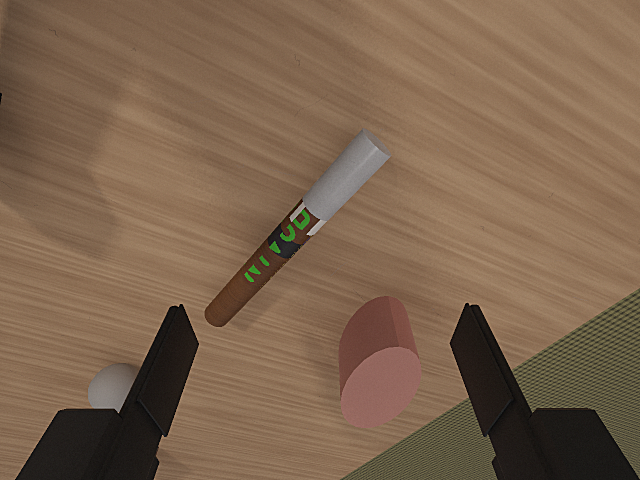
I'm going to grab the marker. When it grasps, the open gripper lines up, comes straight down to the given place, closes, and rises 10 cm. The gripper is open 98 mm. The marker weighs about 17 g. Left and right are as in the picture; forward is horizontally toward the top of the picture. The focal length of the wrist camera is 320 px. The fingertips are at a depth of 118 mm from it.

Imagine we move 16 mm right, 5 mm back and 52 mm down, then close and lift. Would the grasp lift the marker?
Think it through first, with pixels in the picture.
Open fingertips: (258, 247) and (451, 246)
Their height above the table: 9 mm
Way in: a finger hits the marker at (258, 272).
Answer: No.
